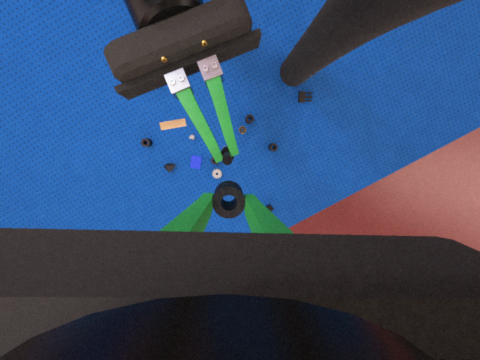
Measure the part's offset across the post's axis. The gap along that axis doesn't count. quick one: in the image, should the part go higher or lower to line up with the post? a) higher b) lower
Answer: a
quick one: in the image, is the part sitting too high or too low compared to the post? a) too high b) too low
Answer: b
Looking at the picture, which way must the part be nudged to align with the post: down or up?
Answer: Up
